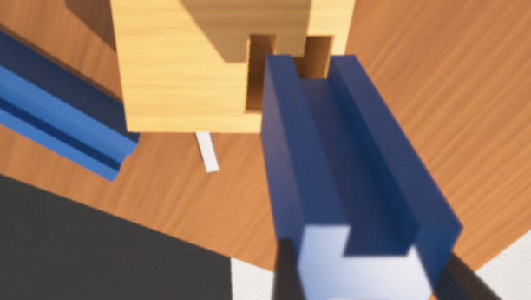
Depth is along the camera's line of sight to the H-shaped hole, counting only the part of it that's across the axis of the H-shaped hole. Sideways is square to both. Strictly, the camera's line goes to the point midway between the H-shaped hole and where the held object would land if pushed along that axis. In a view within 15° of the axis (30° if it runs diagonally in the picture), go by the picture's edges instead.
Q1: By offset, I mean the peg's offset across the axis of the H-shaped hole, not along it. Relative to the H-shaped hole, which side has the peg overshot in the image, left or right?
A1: Right
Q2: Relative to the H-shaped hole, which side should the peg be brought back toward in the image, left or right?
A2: Left
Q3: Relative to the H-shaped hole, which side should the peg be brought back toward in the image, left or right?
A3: Left
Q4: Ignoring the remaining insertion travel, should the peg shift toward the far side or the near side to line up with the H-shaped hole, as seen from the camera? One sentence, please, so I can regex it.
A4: It should shift toward the far side.
